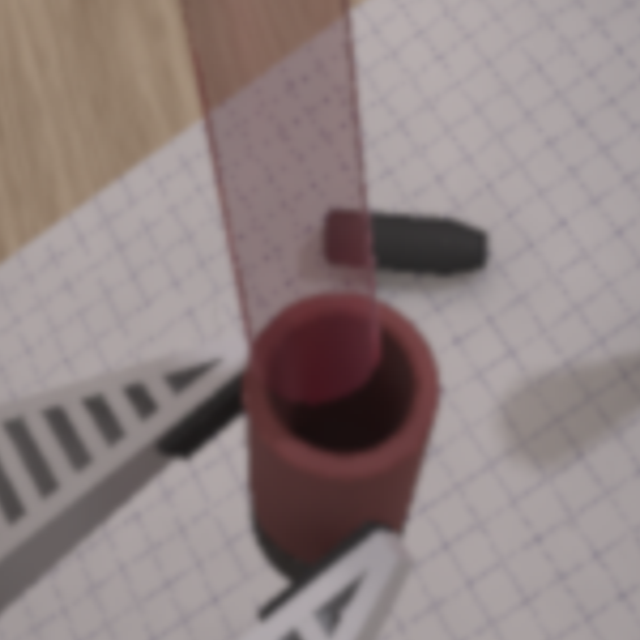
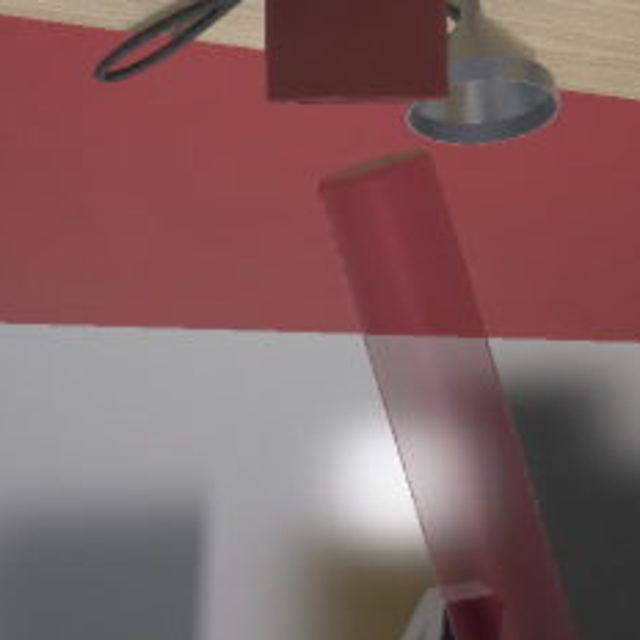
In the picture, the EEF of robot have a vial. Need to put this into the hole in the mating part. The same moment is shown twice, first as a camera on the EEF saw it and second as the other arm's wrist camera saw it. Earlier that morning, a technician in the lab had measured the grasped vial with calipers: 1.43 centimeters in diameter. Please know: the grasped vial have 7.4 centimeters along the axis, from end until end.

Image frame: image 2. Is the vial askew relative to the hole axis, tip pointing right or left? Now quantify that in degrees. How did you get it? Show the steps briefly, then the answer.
Tip at (372, 164)
50 mm back along its center line: (491, 555)
If it were straight, that would be at (381, 584)
The difference has a component of 111.3 px right
At about 8.33 px/mm, that's 111.3 / 8.33 = 13.4 mm
Its tail end leans asin(13.4 / 50) = 16° that way, so its tip points left
So: 16 degrees left
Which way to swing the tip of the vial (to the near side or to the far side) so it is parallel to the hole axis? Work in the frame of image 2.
far side
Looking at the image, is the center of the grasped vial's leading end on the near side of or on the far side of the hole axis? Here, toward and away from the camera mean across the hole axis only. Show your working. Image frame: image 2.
Image 2: tip at (372, 164), hole at (357, 102)
Image 1: tip at (315, 353), hole at (341, 379)
Let g be the gap along the axis, d the offset away from image 2's camera, and s the offset to the right in image 2
s ≈ 1.6 mm
In image 2 it looks 7.6 mm out along the axis: 1.0 g + 0.02 d = 7.6
In image 1 it looks -3.2 mm across the axis (right is positive): 0.75 d - 0.67 s = -3.2
Solving: g = 7.7 mm, d = -2.8 mm
So: near side
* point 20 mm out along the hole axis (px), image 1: (350, 300)
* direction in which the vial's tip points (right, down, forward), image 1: [0.13, 0.78, 0.61]
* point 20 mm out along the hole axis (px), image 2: (361, 263)
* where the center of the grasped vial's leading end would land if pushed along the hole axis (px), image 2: (371, 101)
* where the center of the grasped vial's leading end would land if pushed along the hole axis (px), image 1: (313, 381)
